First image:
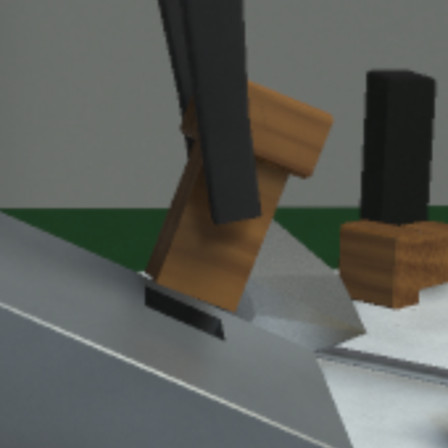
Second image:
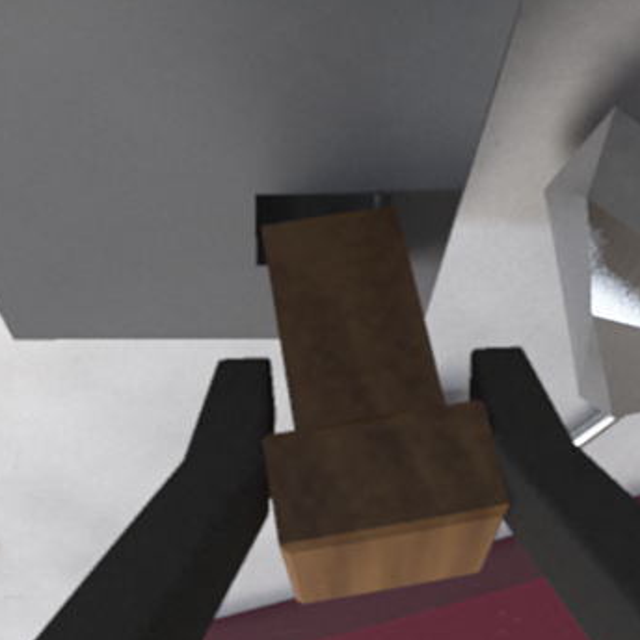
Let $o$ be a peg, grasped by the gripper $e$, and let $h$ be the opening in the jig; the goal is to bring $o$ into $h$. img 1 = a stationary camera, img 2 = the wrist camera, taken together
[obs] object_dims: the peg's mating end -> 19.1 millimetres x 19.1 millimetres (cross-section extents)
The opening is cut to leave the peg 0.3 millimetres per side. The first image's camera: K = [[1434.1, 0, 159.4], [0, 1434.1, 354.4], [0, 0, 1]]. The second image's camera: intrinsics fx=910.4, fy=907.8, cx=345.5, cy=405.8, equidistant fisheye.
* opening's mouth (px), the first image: (184, 312)
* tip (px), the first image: (188, 292)
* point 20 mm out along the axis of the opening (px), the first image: (221, 234)
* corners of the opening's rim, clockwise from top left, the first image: (144, 285), (221, 319), (225, 341), (144, 305)
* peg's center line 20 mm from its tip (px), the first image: (220, 210)
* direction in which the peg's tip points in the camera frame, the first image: [-0.36, 0.93, 0.12]
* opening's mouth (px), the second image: (320, 232)
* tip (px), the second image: (331, 254)
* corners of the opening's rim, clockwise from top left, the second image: (254, 193), (392, 195), (378, 267), (255, 266)
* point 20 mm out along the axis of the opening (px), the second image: (322, 349)
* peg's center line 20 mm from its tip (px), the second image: (354, 370)
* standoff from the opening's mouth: 5 mm
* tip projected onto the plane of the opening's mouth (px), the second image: (330, 229)
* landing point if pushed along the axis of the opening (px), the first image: (180, 309)

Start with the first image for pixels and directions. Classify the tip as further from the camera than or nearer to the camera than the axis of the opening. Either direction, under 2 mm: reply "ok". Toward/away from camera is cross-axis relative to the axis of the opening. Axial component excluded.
ok

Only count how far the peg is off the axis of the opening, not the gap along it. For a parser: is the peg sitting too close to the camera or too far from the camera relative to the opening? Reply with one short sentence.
It is too far from the camera.

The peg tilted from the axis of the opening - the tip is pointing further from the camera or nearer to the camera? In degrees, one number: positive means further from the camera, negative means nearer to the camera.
-7.4

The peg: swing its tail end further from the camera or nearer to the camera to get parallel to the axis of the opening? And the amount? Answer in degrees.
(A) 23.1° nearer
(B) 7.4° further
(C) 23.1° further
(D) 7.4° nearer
D

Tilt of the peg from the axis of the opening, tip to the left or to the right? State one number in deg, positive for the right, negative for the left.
4.1

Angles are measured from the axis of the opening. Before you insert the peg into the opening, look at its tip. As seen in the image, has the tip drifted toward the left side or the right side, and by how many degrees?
The right side, 4.1 degrees

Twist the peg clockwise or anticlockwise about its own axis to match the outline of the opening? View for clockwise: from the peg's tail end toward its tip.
clockwise
